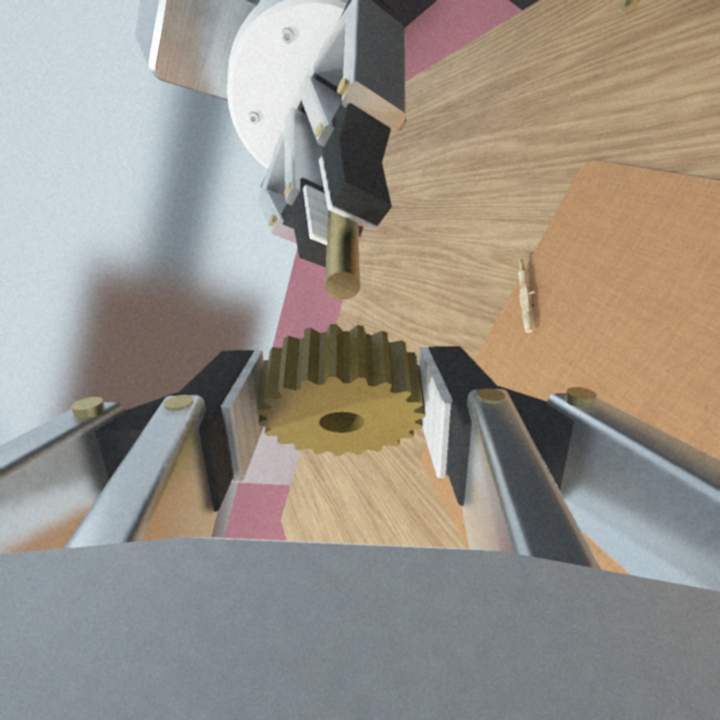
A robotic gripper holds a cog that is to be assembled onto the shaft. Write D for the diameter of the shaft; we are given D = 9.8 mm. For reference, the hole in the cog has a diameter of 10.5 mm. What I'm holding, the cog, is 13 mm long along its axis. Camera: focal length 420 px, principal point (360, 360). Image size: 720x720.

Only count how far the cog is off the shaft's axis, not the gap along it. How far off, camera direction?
6.1 mm too far from the camera.
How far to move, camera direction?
6.1 mm toward the camera.
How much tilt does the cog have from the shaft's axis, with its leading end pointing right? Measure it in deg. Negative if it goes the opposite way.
0
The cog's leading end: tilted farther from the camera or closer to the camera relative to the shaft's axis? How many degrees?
5 degrees closer
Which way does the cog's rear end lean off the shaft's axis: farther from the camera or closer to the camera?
farther
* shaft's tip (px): (342, 286)
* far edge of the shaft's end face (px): (342, 299)
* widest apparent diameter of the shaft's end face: 35 px
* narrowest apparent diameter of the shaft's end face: 28 px
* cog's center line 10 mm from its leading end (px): (341, 410)
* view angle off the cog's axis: 56 degrees
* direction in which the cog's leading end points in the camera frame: [-0.02, -0.81, 0.58]
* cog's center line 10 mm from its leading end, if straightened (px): (341, 408)
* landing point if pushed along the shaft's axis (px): (342, 303)
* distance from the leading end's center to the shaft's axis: 6.1 mm
